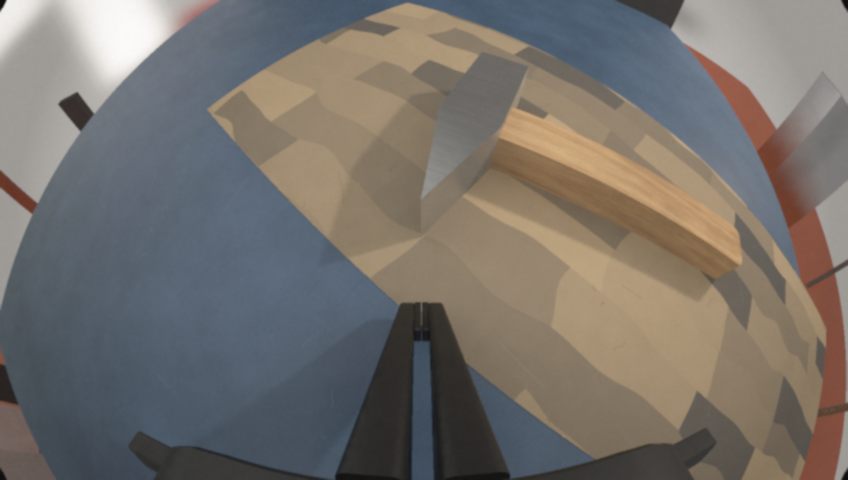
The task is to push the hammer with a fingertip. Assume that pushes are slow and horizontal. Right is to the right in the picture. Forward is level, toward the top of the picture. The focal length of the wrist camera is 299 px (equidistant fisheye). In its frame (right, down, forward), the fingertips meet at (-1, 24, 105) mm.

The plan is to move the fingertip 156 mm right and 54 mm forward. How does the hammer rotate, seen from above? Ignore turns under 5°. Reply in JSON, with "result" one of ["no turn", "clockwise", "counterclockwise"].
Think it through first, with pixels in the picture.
The push goes from (421, 307) to (684, 199).
In the picture, it goes mostly right.
The center of mass is at (492, 123). Projected to the push's height, it's at (490, 133).
The push's line passes below the center of mass.
Pushing right, below the center of mass, turns it counterclockwise.
Answer: {"result": "counterclockwise"}
